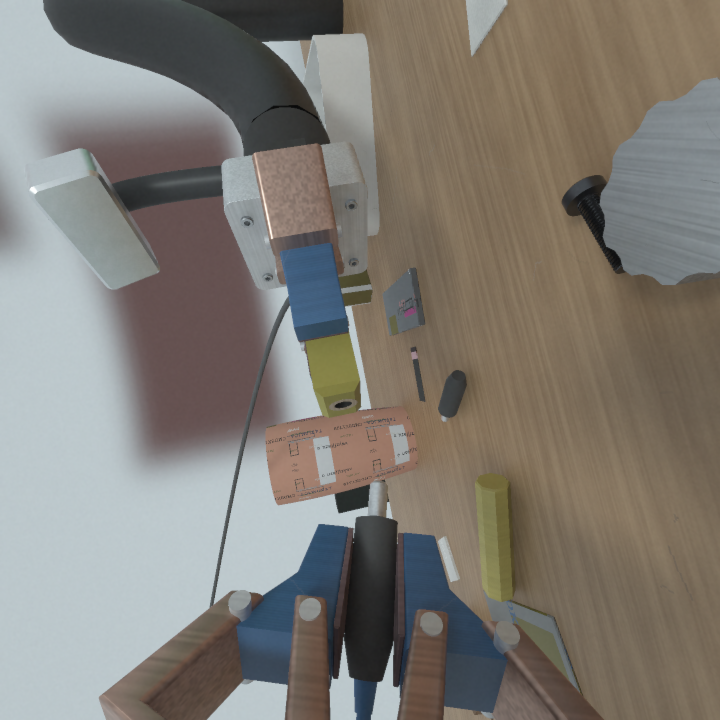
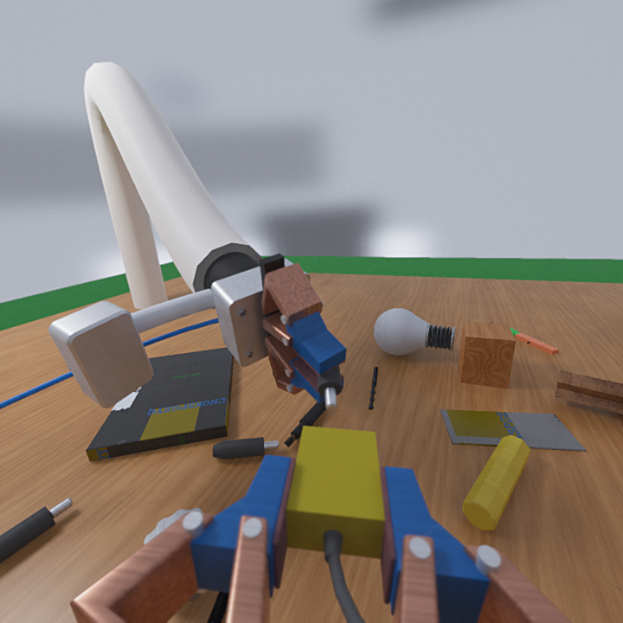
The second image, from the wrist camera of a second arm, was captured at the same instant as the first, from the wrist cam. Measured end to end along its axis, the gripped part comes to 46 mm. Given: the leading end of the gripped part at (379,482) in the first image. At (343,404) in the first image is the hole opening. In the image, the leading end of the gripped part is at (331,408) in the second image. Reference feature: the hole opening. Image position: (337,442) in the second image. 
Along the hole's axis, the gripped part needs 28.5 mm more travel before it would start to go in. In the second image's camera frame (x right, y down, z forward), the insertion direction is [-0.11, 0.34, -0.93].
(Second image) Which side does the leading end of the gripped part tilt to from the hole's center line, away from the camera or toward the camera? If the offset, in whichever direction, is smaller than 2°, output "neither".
Away
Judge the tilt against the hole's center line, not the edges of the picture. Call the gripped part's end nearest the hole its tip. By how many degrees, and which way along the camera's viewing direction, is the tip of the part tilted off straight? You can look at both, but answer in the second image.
17° away from the camera
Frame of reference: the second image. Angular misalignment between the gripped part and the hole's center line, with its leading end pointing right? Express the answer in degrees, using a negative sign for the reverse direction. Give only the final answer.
8
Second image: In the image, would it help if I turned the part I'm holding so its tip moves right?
No
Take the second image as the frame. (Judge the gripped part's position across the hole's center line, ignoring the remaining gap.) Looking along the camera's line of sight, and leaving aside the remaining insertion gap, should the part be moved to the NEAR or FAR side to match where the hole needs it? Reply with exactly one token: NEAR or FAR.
NEAR
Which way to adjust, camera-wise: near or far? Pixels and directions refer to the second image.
Near.
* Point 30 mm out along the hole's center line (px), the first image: (361,493)
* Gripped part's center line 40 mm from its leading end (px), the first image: (368,646)
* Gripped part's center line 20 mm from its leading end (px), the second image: (328,375)
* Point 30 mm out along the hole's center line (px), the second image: (340,396)
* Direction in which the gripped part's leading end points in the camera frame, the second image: [0.02, 0.61, -0.79]
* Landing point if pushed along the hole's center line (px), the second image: (327,453)
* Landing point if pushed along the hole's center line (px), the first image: (360,397)
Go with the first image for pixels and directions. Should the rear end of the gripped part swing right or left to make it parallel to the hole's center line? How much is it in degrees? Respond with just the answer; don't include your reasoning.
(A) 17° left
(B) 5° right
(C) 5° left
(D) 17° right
D
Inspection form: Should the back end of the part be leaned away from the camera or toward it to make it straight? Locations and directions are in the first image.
The back end should be leaned 9° away from the camera.
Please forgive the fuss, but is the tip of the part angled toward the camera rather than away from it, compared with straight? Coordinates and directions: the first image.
No
